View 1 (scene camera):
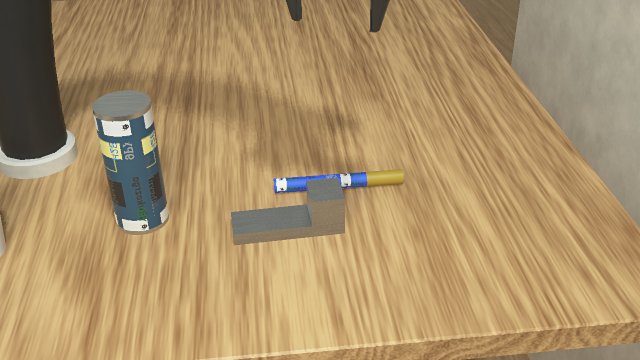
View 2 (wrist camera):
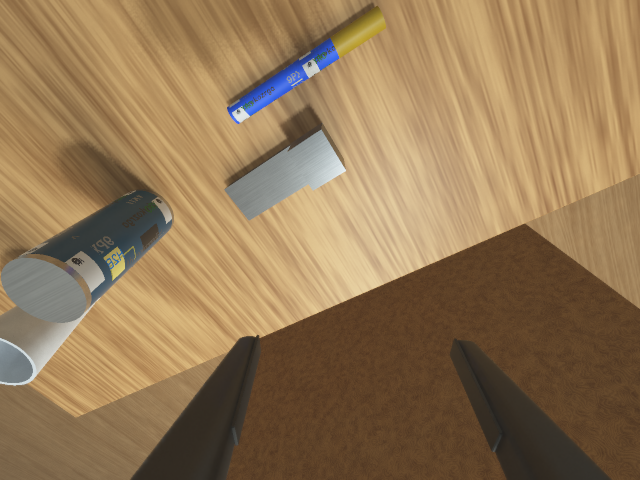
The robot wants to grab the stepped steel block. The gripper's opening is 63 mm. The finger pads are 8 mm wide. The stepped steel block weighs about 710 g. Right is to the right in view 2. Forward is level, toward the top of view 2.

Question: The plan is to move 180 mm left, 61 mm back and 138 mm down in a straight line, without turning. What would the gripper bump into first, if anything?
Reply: The can
